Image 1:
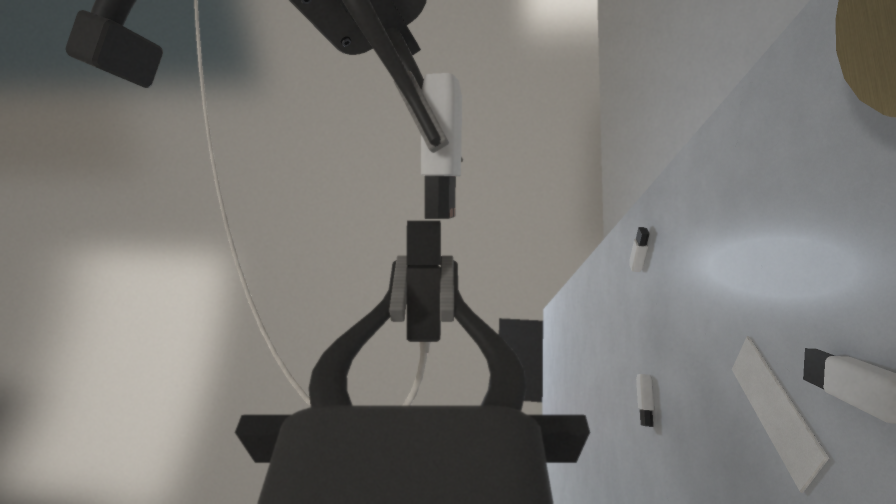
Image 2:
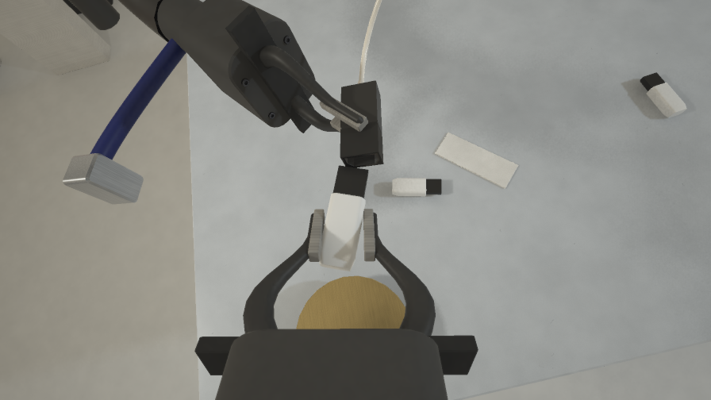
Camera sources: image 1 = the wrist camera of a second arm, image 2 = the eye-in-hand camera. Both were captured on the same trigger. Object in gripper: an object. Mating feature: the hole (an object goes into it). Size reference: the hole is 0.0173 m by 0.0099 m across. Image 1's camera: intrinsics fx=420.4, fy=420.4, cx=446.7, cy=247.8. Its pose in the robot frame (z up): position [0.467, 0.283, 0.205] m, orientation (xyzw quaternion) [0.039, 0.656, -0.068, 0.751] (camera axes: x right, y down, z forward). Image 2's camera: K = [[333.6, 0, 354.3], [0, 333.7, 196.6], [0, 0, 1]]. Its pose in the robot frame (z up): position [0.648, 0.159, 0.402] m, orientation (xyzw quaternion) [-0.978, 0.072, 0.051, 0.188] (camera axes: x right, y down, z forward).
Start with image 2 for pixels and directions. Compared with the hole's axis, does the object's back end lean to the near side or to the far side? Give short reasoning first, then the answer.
Leading end at (353, 170)
50 mm back along its center line: (337, 257)
If it were straight, that would be at (354, 257)
The difference has a component of 1.3 px to the far side
At about 0.46 px/mm, that's 1.3 / 0.46 = 2.8 mm
Its back end leans asin(2.8 / 50) = 3° that way, so its leading end points to the near side
=> Far side
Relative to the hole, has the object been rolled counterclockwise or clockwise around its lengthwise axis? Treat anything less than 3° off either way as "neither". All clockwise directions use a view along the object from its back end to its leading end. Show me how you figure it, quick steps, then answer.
Across its leading end, its midline runs from (339, 168) to (368, 173)
Matched to the hole, that would run from (340, 170) to (368, 171)
So it's rolled about 14° clockwise
=> Clockwise
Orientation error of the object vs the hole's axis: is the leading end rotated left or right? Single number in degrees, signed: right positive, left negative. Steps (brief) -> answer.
Leading end at (353, 170)
50 mm back along its center line: (337, 257)
If it were straight, that would be at (354, 257)
The difference has a component of 17.3 px left
At about 1.95 px/mm, that's 17.3 / 1.95 = 8.9 mm
Its back end leans asin(8.9 / 50) = 10° that way, so its leading end points right
=> 10
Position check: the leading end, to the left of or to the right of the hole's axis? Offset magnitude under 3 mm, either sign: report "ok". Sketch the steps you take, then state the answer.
Leading end at (353, 170), hole at (362, 160)
Gap along the axis ≈ 1.7 mm
Pushed straight in, it lands at (353, 168)
Its miss has a component of 8.4 px left
Scale that way ≈ 1.79 px/mm
Offset = 8.4 / 1.79 = 4.7 mm
=> Left
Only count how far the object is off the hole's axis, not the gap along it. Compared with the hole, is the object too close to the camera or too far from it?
Too far
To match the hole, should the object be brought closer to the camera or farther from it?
Closer
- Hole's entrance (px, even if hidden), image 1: (424, 223)
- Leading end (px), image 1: (441, 217)
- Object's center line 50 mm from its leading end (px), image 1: (442, 92)
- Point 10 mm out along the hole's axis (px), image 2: (362, 177)
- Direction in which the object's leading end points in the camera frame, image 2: [0.17, -0.93, 0.34]
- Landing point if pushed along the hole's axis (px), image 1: (441, 221)
